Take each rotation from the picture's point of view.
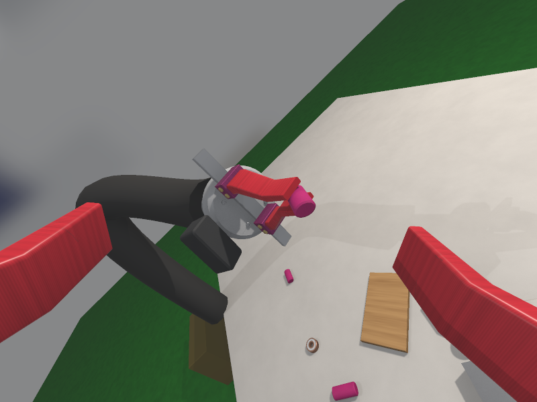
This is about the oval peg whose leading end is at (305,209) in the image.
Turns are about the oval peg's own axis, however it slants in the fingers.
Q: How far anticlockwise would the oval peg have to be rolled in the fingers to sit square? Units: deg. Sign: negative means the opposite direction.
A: 11
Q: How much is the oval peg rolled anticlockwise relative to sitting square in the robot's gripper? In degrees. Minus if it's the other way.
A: -11
